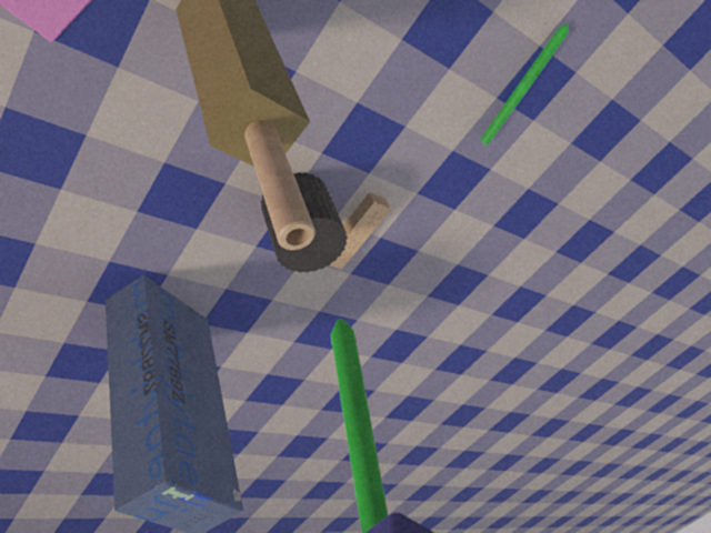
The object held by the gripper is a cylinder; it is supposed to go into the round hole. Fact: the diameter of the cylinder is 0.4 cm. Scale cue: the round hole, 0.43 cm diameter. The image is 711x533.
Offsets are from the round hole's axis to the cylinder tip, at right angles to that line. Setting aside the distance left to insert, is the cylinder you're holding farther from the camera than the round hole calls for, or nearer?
Farther
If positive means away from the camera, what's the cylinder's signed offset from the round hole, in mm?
+2 mm
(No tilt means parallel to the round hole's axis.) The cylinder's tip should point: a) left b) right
a
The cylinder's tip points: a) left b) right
b
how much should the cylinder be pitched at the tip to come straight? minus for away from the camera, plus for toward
-7°
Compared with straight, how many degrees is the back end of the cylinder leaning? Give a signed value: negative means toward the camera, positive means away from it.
+7°
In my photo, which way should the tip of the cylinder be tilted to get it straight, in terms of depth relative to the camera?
Away from the camera
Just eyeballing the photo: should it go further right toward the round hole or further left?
It should go further left.
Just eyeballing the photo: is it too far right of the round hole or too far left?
It's too far right.
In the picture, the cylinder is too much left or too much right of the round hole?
Too much right
